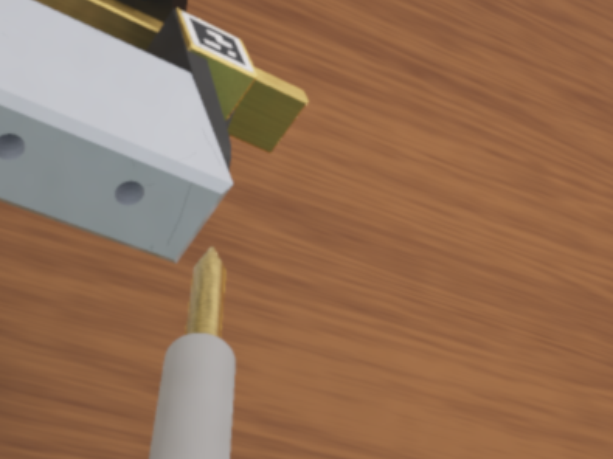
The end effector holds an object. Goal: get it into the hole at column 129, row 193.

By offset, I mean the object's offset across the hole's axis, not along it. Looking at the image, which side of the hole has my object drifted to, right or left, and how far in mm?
Right, 9.9 mm

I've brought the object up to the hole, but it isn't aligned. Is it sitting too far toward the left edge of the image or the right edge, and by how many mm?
The right edge, 9.9 mm

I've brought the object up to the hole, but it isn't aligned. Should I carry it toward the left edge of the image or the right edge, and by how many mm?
The left edge, 9.9 mm

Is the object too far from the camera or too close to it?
Too close to the camera, by 8.2 mm.

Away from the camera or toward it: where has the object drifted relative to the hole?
Toward it

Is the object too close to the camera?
Yes.

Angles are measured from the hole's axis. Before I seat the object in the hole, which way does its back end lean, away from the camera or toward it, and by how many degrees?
Toward the camera, by 13 degrees.

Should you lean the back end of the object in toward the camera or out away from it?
away

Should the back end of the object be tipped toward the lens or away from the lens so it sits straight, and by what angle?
Away from the lens, 13°

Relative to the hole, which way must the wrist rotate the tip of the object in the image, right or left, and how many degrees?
Left, 12 degrees
